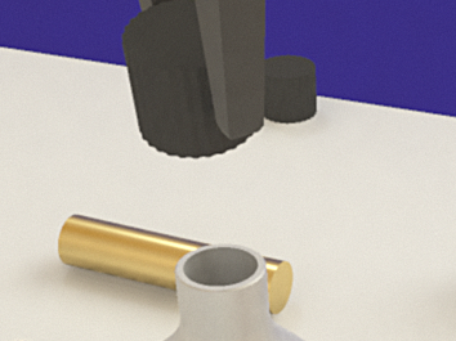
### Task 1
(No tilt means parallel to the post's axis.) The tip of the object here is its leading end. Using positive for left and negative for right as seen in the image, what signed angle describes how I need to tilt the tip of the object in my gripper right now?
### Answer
2.9°
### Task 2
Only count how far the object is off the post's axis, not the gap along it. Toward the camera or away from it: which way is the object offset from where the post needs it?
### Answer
Toward
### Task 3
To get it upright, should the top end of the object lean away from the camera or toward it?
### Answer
away
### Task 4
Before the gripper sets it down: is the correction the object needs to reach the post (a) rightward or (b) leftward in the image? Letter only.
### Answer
a
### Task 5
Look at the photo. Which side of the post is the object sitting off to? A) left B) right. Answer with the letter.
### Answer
A
